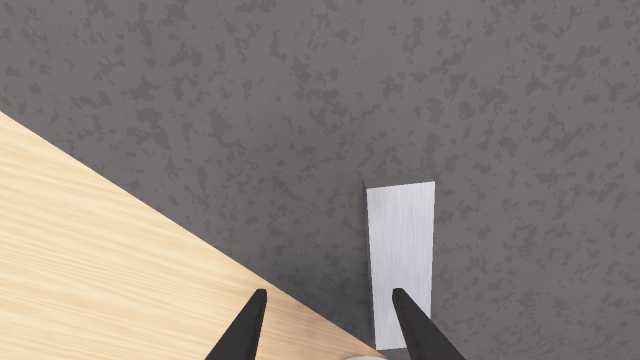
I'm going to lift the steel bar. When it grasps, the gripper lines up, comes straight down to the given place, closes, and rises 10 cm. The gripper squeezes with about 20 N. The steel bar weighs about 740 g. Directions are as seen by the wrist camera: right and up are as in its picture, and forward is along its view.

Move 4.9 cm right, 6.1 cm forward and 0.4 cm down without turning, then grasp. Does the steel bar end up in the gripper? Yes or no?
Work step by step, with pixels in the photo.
Open fingertips: (350, 265) and (438, 265)
Their height above the table: 0.8 cm
Way in: clear.
The fingers overlap it by 0.8 cm from their tips.
Width at the pads: 4.2 cm
Once gripped, the pads press on it about 5° from head-on.
Weight: about 740 g
Center of mass: (398, 269), 0.4 cm horizontally from the middle of where it's gripped
The pads can hold that.
Answer: Yes

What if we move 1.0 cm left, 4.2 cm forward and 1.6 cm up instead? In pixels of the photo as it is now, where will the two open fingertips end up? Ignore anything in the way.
(262, 243) and (359, 242)

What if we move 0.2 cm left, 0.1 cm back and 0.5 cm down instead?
(262, 304) and (388, 304)

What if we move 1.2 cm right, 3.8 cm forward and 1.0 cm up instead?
(297, 254) and (395, 253)

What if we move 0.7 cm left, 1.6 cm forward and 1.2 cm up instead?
(259, 261) and (371, 261)

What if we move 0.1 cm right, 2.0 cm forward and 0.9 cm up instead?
(275, 264) and (385, 263)

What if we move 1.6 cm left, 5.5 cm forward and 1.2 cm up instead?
(259, 244) and (349, 244)

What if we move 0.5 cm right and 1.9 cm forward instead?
(282, 280) and (392, 280)

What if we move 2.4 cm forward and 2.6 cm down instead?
(274, 321) and (381, 320)
